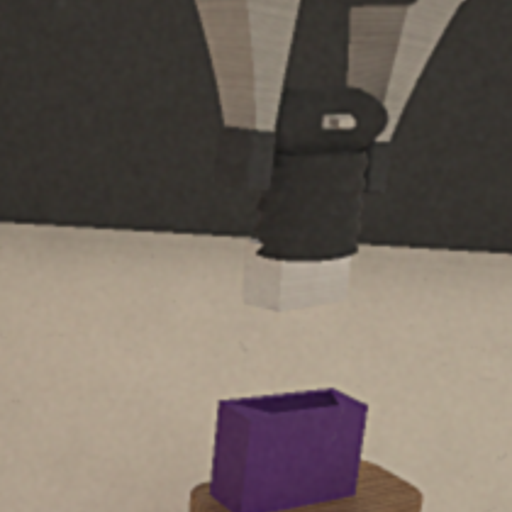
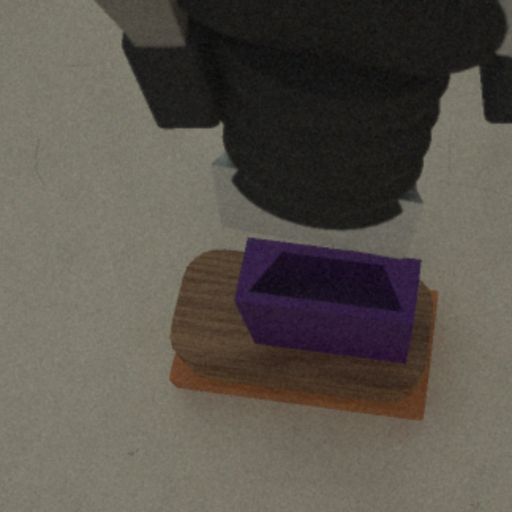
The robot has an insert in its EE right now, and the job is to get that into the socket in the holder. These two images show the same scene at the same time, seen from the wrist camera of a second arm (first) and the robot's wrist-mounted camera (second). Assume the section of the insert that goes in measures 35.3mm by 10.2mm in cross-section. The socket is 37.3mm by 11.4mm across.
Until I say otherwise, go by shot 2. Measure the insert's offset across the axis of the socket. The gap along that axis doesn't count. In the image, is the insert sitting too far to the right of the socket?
No
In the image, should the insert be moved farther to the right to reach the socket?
Yes
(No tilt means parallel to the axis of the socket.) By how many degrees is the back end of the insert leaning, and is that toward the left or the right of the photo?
7°, toward the right.
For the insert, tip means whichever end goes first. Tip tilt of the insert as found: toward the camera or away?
As found, the tip is tilted 3° toward the camera.
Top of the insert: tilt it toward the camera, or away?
Toward
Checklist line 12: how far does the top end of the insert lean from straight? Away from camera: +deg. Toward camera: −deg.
3°
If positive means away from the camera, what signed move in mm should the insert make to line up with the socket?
+2 mm
